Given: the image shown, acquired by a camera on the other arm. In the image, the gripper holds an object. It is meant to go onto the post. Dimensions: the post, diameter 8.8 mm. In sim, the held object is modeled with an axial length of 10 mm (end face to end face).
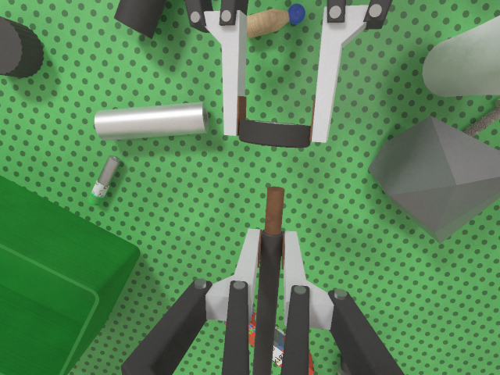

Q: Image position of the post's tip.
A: [276, 188]
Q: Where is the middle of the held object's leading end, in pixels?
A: [274, 143]
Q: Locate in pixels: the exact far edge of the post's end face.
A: [276, 186]
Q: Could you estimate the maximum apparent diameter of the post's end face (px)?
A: 17
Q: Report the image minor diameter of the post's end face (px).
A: 4
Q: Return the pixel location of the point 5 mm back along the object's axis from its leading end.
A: [275, 132]
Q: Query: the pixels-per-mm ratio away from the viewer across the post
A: 0.5
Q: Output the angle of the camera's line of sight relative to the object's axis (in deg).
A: 85
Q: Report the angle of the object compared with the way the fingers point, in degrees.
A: 3
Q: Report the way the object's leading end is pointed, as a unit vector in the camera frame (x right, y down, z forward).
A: [-0.09, 0.97, 0.25]
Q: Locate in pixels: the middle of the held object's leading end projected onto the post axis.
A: [279, 144]
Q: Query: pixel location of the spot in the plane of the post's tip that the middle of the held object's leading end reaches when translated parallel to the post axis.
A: [270, 187]
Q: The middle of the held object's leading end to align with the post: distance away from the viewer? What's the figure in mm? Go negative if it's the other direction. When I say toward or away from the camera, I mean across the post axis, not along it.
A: -2.5
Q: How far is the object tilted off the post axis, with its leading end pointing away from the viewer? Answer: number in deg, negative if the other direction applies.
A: -1
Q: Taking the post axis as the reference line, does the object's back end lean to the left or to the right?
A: right
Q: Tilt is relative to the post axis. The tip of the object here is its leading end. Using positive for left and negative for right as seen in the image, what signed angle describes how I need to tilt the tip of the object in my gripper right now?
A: -2°
